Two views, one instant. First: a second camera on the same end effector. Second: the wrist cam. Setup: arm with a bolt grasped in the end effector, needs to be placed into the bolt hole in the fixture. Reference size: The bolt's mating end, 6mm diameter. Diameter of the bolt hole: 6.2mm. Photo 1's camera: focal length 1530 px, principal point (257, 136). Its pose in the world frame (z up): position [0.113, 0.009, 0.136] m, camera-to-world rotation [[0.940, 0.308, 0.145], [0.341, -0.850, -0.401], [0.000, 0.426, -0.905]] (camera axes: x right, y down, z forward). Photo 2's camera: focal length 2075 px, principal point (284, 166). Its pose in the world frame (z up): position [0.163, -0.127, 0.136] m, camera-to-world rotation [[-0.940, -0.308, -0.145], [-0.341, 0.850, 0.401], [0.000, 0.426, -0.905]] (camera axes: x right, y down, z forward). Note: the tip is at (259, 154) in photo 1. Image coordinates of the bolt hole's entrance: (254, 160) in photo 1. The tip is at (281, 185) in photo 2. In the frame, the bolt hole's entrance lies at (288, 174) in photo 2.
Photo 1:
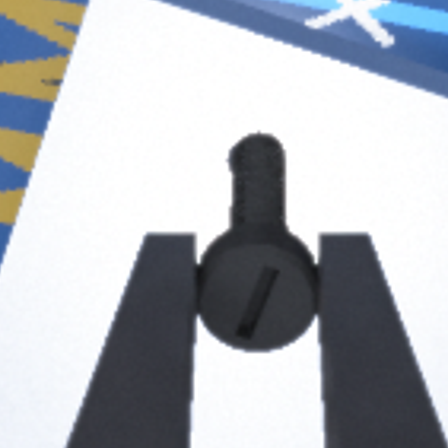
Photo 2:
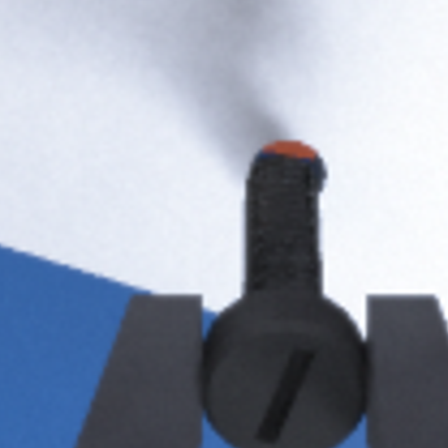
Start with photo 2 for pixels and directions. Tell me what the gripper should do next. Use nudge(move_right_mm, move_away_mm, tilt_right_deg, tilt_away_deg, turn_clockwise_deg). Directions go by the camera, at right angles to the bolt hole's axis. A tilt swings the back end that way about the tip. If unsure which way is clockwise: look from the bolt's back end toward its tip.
nudge(0.5, -0.9, 0, -1, 0)
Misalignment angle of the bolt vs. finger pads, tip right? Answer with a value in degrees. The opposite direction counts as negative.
0
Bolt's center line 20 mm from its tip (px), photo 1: (258, 241)
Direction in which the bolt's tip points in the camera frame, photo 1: [0.01, -0.41, 0.91]
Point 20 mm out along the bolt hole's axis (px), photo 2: (288, 293)
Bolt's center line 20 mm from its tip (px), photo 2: (283, 309)
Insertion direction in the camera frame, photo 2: [0.00, -0.43, 0.90]
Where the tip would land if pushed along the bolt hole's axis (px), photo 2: (281, 184)
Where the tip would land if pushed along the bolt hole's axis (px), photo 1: (259, 153)
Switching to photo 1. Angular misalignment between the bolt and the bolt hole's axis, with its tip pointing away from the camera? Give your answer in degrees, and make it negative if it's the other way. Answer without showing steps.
1
